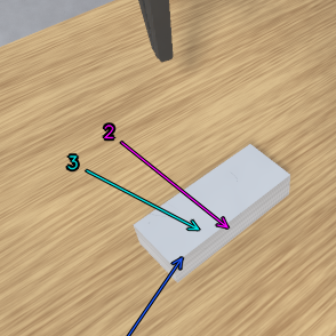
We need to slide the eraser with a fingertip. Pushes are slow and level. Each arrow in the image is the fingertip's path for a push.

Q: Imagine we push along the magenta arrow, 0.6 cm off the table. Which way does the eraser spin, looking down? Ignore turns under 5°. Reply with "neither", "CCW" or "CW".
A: CCW
